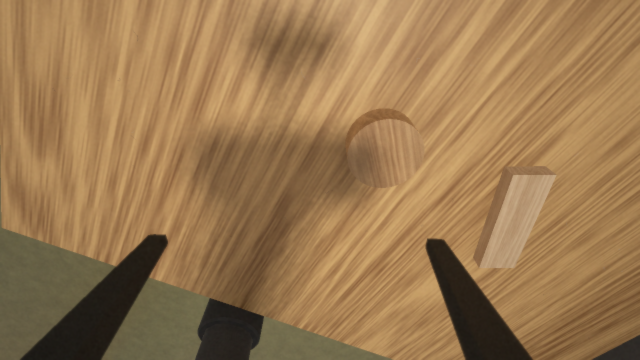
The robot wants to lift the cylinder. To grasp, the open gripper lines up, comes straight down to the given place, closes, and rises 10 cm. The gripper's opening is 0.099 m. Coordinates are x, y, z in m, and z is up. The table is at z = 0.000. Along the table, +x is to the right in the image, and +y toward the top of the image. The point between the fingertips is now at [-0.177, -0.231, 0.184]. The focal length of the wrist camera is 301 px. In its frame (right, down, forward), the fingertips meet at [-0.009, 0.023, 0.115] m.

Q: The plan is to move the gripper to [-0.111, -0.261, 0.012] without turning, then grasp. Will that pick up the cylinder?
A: Yes

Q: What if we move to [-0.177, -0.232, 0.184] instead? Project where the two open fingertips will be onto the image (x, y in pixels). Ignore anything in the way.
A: [168, 241] and [425, 245]

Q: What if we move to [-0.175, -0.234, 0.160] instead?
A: [195, 207] and [414, 210]

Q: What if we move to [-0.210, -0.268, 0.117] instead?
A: [178, 210] and [333, 212]
